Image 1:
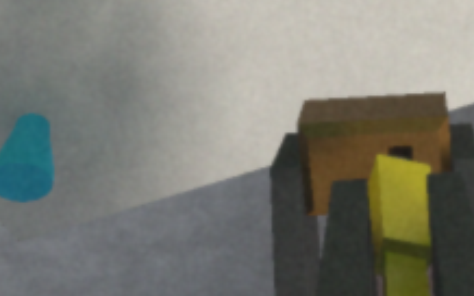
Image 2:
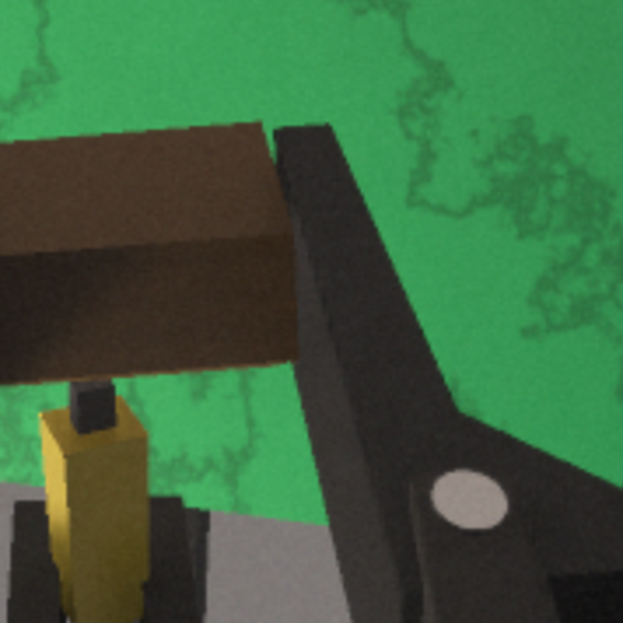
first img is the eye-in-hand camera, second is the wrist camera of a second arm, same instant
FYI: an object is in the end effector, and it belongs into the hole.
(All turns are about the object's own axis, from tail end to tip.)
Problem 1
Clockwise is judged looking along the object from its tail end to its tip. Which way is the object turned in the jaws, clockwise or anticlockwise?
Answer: Clockwise
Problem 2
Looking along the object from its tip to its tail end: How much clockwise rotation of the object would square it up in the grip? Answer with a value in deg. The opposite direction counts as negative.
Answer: 19
